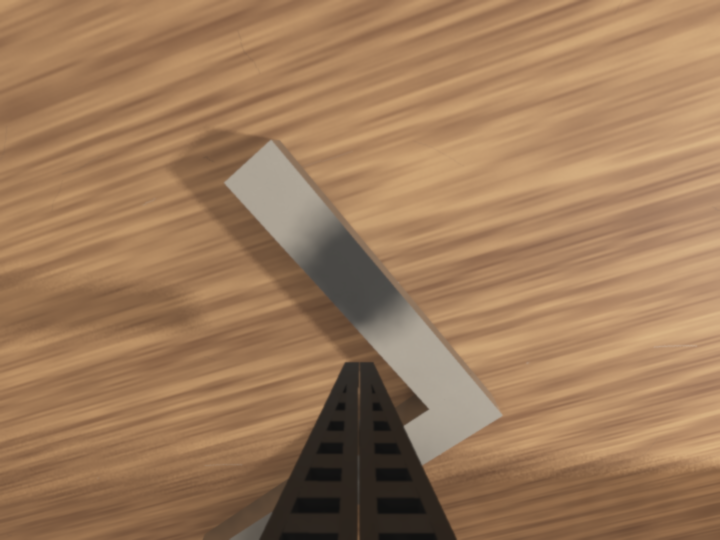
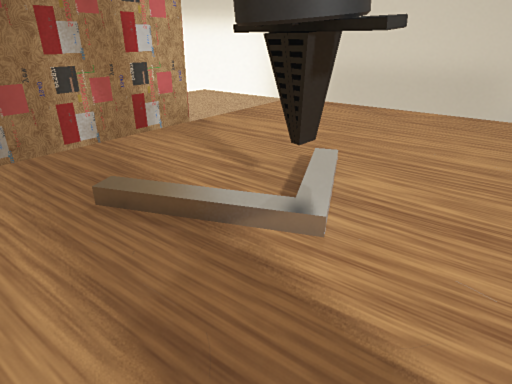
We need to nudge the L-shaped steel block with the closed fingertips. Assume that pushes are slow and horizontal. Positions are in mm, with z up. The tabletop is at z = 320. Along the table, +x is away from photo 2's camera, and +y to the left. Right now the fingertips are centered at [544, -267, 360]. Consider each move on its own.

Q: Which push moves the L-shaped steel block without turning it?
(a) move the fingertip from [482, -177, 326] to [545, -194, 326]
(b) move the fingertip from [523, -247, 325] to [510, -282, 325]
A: (b)

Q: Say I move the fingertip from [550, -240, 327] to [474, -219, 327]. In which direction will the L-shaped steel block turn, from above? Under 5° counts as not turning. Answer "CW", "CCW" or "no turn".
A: no turn

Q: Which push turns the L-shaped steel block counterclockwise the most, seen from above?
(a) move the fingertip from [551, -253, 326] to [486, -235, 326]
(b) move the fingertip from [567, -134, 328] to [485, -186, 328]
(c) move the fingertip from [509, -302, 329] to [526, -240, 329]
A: (b)

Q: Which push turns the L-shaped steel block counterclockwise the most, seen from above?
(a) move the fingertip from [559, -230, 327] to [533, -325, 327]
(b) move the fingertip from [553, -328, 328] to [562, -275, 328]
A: (b)

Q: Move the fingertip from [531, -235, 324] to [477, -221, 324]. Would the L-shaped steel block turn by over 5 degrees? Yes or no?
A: No

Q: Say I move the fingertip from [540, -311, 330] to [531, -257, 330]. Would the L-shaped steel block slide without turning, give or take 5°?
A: Yes

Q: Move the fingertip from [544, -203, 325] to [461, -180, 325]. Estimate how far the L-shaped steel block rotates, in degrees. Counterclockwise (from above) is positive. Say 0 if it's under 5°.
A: 34

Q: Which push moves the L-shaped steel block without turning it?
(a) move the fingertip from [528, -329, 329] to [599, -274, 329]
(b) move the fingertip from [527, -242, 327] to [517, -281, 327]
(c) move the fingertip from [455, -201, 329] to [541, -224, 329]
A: (b)
